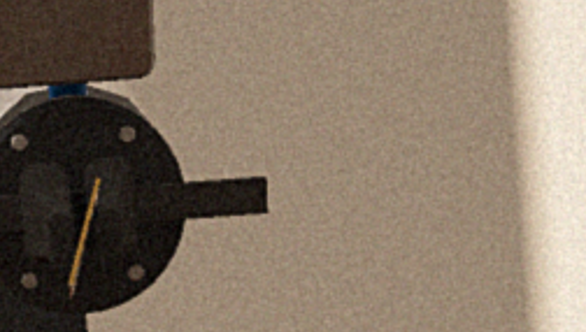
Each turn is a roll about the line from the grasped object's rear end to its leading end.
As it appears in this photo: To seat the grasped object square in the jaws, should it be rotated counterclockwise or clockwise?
Counterclockwise
